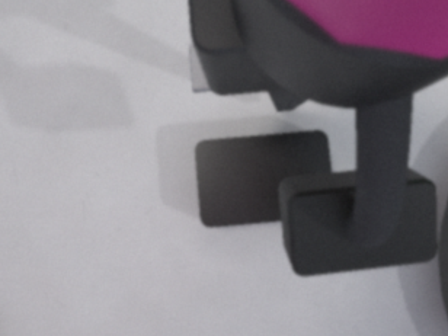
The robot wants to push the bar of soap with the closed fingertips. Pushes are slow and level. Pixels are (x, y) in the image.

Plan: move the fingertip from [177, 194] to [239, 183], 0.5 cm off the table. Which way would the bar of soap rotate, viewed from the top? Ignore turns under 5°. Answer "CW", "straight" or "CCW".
straight
